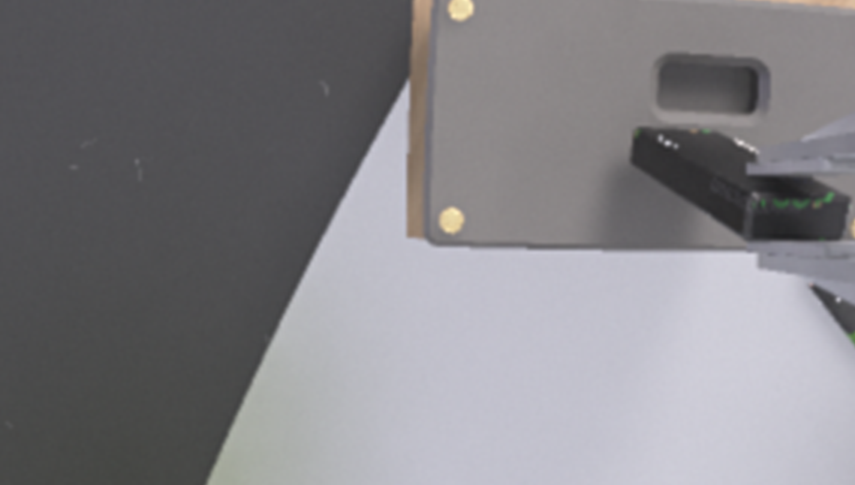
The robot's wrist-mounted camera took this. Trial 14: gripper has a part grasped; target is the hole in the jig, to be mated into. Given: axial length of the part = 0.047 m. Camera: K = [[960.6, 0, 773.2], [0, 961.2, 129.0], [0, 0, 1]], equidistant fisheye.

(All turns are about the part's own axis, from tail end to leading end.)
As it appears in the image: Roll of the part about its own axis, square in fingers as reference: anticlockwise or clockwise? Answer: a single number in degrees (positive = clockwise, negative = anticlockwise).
0
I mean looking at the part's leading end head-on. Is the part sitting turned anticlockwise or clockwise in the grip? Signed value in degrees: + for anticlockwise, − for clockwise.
0
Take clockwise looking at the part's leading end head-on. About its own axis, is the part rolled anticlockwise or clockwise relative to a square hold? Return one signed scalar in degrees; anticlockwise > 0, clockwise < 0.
0
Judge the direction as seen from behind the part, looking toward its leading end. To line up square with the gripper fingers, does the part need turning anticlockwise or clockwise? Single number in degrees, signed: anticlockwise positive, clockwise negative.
0
